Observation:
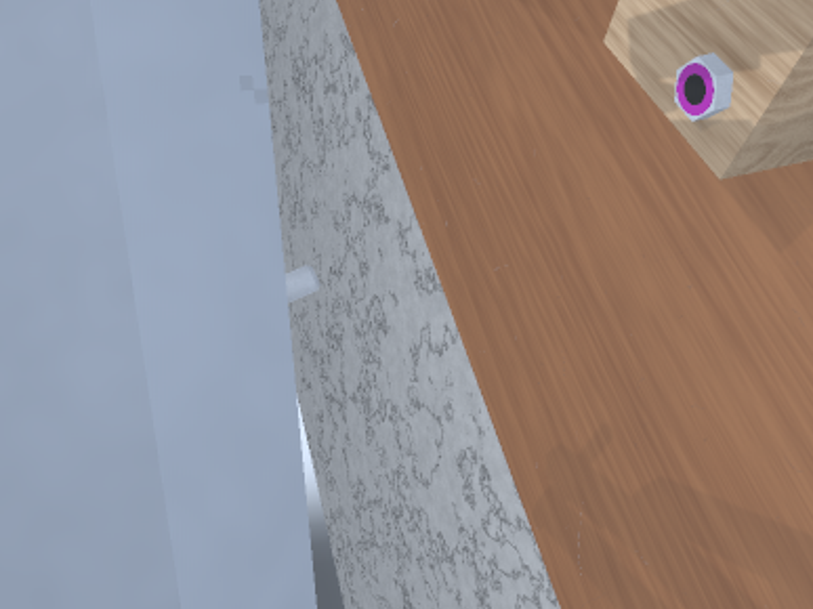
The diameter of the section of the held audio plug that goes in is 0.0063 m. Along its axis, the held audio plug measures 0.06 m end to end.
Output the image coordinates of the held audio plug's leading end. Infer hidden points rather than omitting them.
x=316, y=275

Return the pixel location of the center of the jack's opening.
x=694, y=89

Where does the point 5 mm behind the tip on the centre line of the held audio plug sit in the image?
x=295, y=284

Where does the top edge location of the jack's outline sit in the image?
x=692, y=74

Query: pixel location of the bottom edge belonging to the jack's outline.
x=697, y=105

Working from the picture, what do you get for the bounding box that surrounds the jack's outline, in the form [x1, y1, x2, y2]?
[683, 73, 706, 105]

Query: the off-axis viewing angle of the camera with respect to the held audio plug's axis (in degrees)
87°

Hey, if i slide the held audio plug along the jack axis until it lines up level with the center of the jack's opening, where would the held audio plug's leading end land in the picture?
x=715, y=191

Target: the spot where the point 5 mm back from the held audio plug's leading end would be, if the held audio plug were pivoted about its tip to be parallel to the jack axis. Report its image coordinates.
x=294, y=280

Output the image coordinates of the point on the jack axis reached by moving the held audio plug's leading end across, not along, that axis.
x=295, y=177

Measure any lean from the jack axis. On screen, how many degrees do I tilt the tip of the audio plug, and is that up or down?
12°, down

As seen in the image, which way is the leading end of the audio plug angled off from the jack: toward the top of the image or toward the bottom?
top
